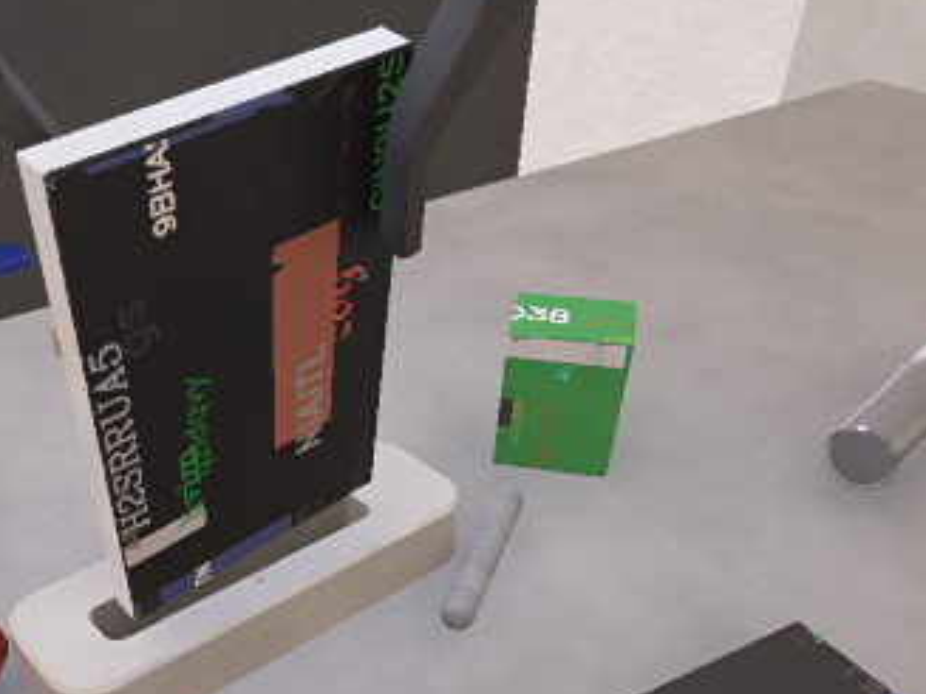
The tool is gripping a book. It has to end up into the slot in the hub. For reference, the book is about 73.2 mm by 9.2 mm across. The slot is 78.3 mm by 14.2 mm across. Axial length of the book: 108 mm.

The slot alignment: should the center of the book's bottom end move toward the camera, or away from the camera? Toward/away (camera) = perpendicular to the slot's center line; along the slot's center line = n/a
toward
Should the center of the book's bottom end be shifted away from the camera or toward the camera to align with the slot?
toward
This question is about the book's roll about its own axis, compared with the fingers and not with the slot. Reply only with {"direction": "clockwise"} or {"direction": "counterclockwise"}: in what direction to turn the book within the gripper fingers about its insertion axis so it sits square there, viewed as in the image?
{"direction": "clockwise"}
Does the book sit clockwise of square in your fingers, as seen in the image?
No
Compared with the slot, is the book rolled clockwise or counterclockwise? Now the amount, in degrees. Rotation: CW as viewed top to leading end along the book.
counterclockwise, 2°
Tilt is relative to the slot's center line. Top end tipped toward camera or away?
toward
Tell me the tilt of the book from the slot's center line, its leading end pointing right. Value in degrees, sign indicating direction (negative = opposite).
-2
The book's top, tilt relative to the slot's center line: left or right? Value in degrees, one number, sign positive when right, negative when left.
2
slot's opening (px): (237, 559)
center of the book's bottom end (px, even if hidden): (251, 537)
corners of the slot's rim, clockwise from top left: (82, 612), (342, 487), (375, 512), (112, 645)
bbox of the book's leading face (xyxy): [119, 465, 370, 619]
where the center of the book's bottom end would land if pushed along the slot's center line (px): (252, 551)
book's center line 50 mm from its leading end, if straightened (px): (234, 354)
